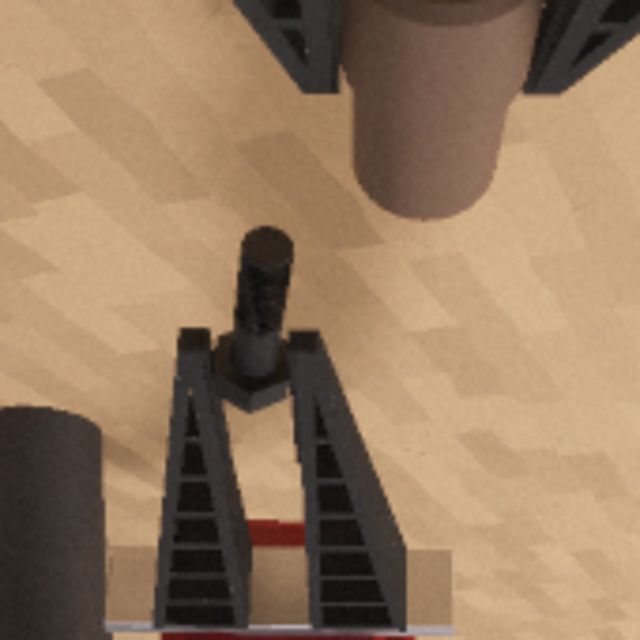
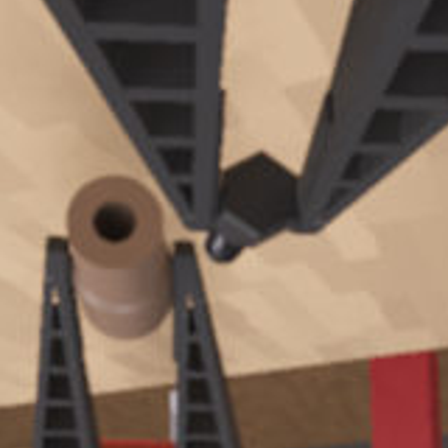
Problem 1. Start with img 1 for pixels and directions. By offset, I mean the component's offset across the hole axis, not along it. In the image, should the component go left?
No
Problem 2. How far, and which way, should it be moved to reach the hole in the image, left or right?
22.1 mm right
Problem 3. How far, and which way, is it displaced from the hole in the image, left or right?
22.1 mm left
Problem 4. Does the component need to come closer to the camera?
No.
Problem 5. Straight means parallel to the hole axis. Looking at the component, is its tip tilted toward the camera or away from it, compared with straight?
away
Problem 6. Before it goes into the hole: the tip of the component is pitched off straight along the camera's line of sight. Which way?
Away from the lens
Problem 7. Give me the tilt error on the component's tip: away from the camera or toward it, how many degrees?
Away from the camera, 10°
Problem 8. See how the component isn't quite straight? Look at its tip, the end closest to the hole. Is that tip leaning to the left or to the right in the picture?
Right
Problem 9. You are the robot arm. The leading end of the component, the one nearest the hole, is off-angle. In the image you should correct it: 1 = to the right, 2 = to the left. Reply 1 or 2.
2
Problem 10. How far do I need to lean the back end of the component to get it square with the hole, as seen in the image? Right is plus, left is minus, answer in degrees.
8°
